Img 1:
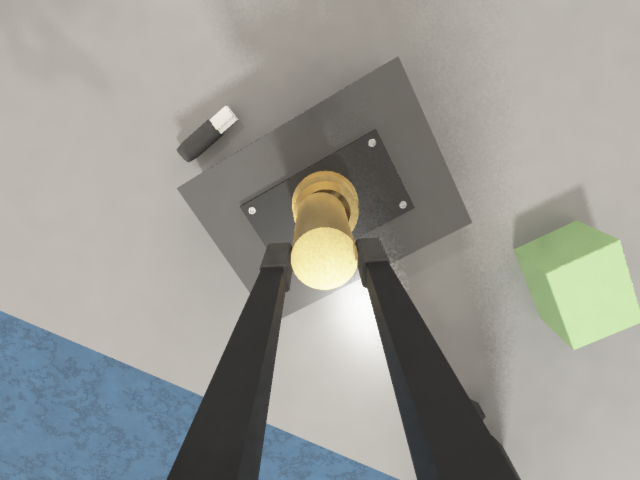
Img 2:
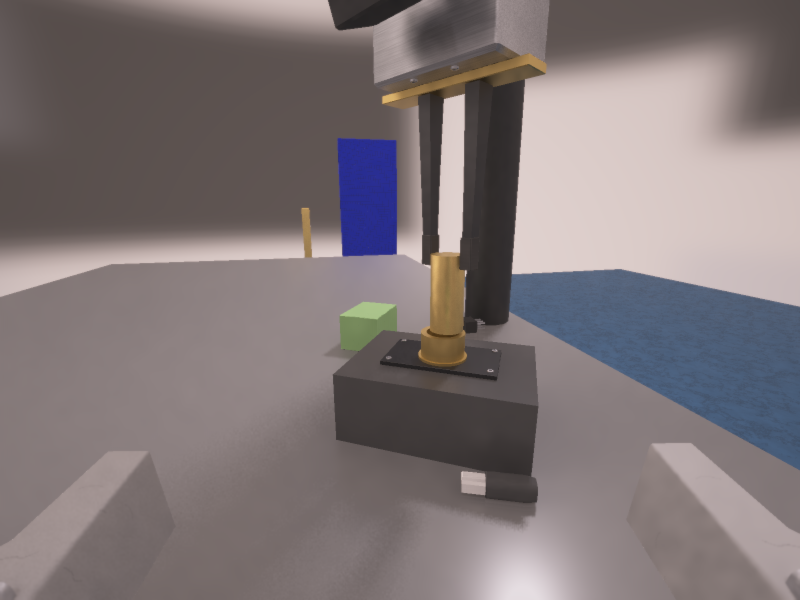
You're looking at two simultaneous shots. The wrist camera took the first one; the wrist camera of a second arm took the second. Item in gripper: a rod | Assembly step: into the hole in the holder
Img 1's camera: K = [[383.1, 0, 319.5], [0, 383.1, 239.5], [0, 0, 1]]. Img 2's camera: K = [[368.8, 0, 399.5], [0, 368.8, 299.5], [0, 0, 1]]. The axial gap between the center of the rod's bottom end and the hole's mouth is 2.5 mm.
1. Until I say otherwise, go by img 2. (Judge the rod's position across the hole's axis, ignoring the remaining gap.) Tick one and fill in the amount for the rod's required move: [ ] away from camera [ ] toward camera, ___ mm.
Away from camera, 1 mm
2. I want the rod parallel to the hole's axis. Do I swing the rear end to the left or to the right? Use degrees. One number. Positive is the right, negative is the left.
0
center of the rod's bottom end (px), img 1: [321, 216]
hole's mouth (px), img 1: [326, 213]
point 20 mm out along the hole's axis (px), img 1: [327, 224]
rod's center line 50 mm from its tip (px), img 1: [323, 249]
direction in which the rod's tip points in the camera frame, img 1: [-0.02, -0.34, 0.94]
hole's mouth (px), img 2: [443, 331]
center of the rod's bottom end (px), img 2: [446, 329]
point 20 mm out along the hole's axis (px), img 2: [443, 308]
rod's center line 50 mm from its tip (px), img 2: [447, 267]
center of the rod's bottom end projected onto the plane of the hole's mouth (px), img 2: [446, 332]
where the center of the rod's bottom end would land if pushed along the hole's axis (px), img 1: [321, 215]
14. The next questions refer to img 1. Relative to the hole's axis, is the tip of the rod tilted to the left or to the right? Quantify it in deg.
left, 1°
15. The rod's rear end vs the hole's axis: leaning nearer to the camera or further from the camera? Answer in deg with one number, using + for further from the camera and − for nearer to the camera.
0
